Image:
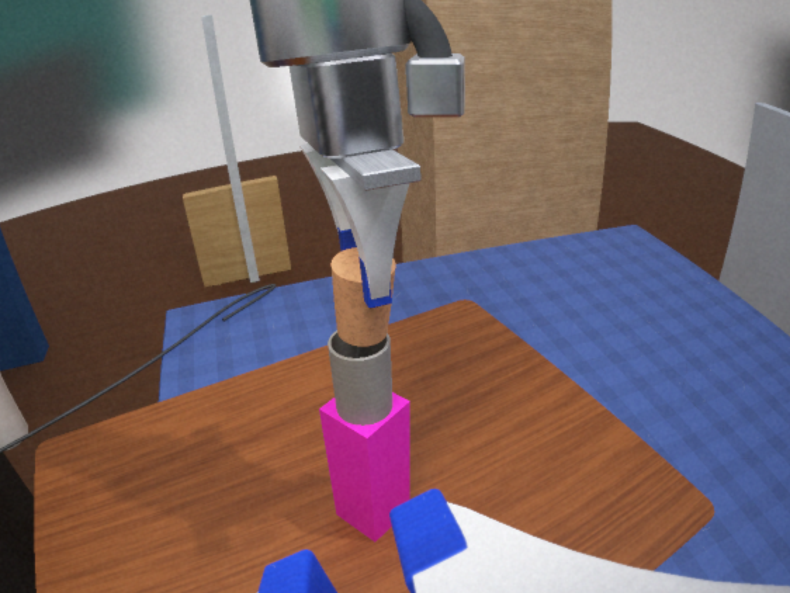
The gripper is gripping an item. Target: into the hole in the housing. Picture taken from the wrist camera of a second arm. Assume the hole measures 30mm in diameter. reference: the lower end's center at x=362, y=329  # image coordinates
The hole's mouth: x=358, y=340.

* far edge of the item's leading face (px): x=361, y=313
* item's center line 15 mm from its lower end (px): x=362, y=306
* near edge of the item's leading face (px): x=363, y=346
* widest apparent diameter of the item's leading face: 50 px
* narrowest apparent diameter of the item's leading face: 32 px
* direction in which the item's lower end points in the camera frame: [0.03, 0.75, 0.66]
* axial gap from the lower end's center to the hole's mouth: 6 mm
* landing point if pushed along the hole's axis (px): x=363, y=339

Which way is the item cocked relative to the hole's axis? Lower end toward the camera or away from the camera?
away

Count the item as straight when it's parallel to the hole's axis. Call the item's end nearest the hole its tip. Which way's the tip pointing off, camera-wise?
Away from the camera.

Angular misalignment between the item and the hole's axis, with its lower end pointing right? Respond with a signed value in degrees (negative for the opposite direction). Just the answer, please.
-4

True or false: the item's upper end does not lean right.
false
